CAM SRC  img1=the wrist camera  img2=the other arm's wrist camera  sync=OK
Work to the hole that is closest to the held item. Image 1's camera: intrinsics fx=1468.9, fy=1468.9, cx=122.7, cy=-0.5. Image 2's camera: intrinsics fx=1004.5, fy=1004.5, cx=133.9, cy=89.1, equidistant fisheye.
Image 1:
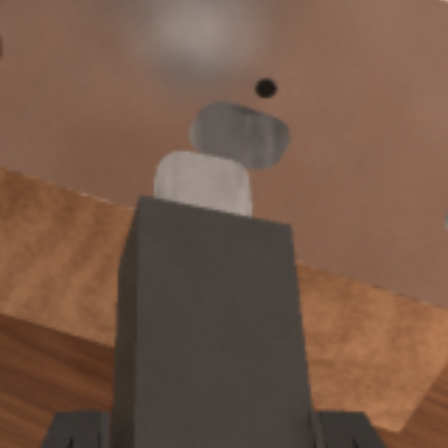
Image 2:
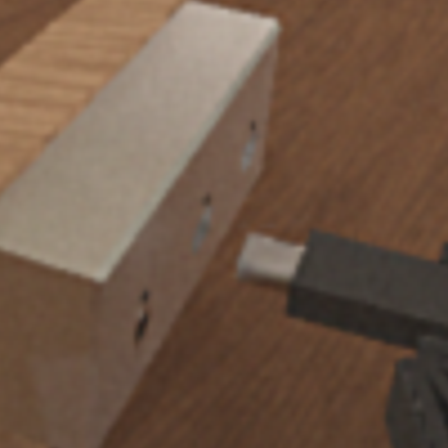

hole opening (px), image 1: (239, 136)
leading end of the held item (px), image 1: (201, 177)
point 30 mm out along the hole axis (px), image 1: (257, 360)
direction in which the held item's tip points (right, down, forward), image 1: [0.02, -0.51, 0.86]
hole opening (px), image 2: (202, 229)
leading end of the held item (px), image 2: (244, 256)
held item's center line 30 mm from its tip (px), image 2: (419, 304)
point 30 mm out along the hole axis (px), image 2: (372, 275)
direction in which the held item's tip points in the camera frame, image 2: [-0.92, -0.23, 0.31]
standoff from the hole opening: 8.8 mm
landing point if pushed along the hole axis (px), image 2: (194, 242)
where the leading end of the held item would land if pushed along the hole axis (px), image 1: (199, 121)
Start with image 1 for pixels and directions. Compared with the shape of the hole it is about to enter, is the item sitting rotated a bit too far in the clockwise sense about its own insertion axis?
No
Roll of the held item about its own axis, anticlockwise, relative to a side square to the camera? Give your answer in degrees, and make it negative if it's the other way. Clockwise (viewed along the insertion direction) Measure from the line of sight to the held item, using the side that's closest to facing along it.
-16
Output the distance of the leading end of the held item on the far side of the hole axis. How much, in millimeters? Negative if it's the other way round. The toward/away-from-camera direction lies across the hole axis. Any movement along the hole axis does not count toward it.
-2.0
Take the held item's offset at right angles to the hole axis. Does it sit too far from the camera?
No.
